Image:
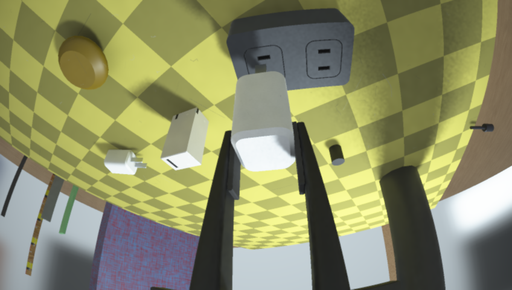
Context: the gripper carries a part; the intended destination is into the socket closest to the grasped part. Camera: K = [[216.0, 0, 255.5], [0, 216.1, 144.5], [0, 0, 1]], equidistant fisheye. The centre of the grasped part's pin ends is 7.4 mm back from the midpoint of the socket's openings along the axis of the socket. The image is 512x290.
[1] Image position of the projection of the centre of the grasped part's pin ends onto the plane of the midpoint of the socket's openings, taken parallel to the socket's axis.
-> (262, 67)
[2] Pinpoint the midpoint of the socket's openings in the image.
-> (265, 66)
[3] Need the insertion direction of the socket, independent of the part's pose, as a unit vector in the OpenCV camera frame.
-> [0.00, -0.81, 0.59]
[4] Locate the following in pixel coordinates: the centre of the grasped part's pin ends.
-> (262, 73)
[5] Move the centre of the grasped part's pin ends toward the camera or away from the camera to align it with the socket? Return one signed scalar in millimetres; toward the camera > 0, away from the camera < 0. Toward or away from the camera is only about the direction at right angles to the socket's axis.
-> 1
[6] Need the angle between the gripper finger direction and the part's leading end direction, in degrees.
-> 0.0°
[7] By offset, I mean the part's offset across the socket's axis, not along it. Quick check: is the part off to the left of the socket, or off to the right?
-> It's off to the left.
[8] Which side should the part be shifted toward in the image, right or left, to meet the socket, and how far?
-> Right, 2 mm
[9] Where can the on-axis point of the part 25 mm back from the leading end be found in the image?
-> (263, 101)
